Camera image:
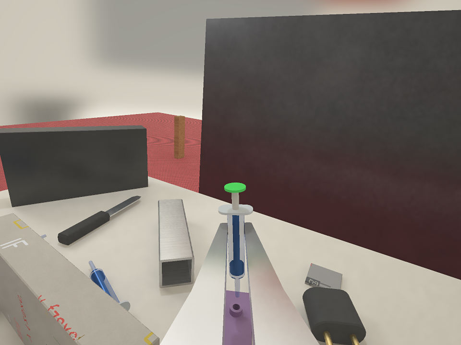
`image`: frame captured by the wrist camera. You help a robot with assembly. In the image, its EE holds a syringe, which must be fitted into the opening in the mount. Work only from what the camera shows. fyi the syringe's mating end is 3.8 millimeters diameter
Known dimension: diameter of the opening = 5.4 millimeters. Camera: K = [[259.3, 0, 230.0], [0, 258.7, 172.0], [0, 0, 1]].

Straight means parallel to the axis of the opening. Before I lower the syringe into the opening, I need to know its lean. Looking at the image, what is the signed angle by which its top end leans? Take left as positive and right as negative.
6.3°
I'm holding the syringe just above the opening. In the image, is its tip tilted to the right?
Yes
